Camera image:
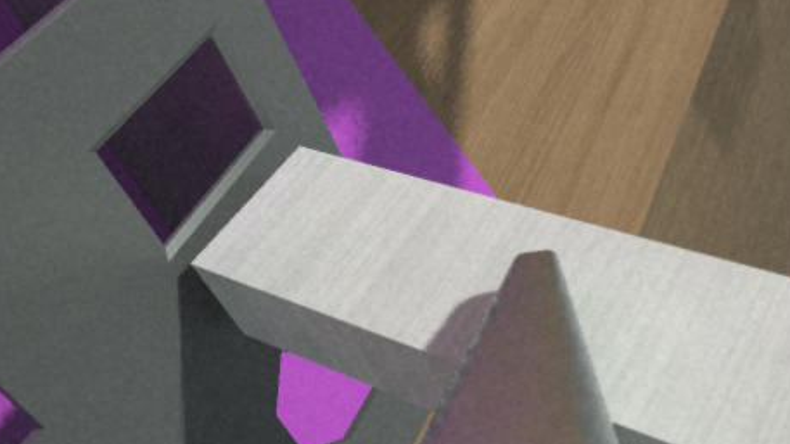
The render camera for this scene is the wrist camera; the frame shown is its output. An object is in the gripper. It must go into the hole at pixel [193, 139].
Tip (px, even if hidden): (268, 238)
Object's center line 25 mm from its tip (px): (398, 282)
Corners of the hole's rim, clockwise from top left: (215, 35), (268, 129), (169, 248), (100, 152)
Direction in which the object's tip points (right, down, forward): [-0.86, -0.22, 0.47]
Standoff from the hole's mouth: 3.5 mm
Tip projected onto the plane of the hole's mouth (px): (249, 235)
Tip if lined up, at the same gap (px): (212, 141)
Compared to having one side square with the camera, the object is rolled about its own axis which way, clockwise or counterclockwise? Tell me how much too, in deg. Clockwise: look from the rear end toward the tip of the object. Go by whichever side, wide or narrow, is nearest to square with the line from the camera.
Clockwise, 29°
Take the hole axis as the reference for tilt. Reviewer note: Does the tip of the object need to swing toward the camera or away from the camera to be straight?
The tip needs to swing 4° toward the camera.
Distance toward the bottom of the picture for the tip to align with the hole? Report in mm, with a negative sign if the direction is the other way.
-12.8
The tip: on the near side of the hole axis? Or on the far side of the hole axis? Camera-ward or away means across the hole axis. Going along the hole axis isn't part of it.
Far side
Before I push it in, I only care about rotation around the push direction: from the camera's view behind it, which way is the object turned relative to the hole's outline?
Counterclockwise
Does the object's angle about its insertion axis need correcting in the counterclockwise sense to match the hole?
No.
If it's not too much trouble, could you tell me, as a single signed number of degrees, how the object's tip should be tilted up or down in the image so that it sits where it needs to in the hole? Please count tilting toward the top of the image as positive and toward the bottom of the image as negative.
-8°
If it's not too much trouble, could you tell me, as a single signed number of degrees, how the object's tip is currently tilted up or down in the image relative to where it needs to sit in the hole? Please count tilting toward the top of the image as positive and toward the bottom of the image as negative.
+8°
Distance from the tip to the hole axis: 18.6 mm
